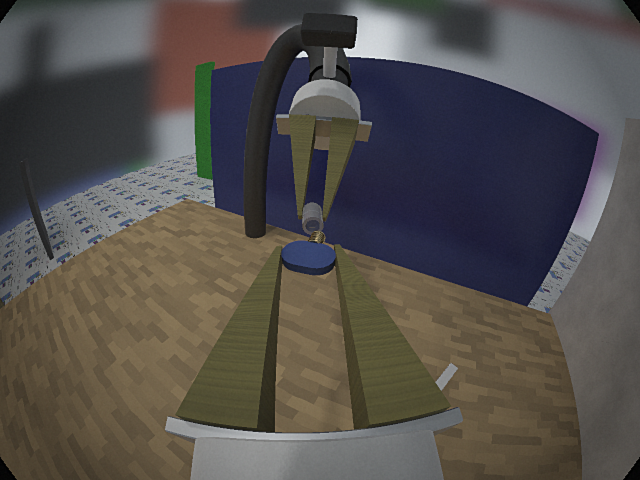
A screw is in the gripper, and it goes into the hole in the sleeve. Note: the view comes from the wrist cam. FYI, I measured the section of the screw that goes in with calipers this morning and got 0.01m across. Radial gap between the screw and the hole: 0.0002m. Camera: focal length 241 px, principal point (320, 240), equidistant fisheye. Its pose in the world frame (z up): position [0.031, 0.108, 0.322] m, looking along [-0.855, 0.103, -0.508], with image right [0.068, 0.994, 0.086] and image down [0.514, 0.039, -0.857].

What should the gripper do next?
Swing the screw's back end 18.8° to the right, pivoting on its tip. Move the screw 3 mm to the left. Then push it straight in.
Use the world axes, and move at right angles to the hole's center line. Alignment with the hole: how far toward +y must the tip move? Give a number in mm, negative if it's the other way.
-3
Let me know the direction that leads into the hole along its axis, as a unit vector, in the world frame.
[-1.00, 0.01, 0.07]
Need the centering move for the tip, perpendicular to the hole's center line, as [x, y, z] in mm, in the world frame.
[-0.1, -3.4, -0.4]
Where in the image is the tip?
(318, 236)
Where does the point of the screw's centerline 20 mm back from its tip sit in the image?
(309, 255)
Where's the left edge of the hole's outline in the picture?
(305, 226)
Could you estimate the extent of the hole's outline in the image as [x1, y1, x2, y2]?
[305, 219, 320, 232]
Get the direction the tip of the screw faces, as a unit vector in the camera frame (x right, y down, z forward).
[0.27, -0.57, 0.77]
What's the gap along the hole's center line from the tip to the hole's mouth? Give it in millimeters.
13 mm
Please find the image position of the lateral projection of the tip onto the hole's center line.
(313, 236)
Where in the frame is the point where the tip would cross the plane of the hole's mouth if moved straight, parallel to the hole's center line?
(317, 225)
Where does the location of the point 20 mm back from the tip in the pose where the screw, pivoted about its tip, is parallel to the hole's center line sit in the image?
(320, 255)
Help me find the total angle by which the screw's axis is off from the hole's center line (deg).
18.8
